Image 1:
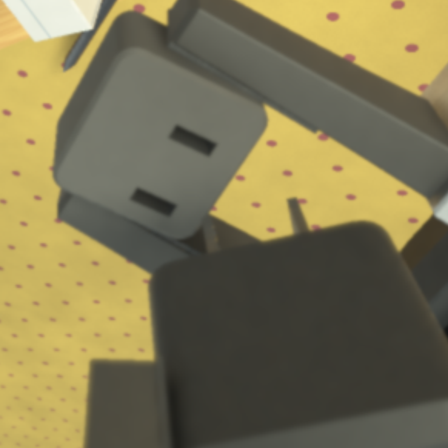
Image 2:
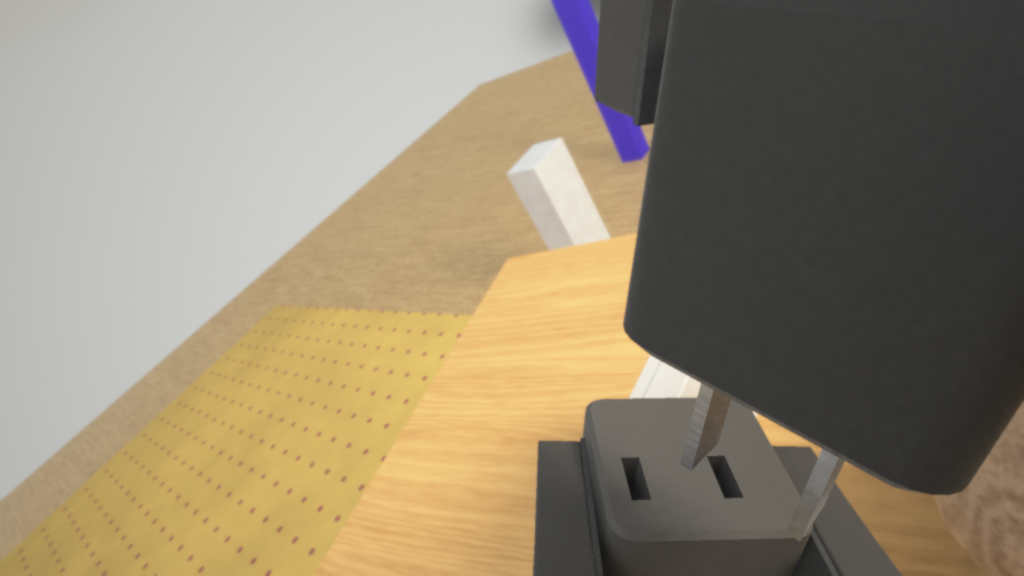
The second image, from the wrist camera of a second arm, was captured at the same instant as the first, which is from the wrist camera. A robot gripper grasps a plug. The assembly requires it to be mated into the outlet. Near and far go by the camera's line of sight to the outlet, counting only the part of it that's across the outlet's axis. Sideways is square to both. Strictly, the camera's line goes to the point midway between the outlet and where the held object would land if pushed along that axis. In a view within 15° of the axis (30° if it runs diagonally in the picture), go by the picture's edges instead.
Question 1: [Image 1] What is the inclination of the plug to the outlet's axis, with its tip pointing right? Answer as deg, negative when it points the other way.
-1
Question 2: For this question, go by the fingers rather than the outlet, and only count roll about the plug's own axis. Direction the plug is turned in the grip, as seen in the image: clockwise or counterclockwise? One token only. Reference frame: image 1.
counterclockwise
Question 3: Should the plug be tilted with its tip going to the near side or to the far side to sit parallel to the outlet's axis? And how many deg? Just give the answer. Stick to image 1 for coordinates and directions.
near side, 1 deg
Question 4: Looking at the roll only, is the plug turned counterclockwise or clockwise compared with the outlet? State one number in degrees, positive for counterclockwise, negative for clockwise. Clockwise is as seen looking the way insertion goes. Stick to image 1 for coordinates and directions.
-48
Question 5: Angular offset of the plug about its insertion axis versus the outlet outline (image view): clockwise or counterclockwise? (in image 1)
clockwise
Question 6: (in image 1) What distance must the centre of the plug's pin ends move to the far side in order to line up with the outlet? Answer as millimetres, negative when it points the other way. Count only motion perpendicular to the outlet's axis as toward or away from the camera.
-4.9
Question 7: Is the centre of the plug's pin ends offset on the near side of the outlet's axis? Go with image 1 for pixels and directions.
no
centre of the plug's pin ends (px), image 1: (252, 223)
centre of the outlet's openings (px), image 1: (172, 172)
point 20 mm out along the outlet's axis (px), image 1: (183, 244)
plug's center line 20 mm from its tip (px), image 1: (277, 308)
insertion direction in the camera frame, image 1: [0.01, -0.46, 0.89]
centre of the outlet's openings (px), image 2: (680, 477)
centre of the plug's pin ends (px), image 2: (748, 486)
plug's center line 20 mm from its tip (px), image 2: (798, 346)
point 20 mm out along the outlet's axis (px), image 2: (706, 365)
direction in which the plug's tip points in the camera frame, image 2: [-0.03, 0.86, 0.52]
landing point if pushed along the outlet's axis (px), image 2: (728, 546)
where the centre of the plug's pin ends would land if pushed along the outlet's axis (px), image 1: (241, 185)
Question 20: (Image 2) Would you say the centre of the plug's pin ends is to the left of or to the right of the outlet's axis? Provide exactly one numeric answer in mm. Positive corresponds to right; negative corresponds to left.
8.0
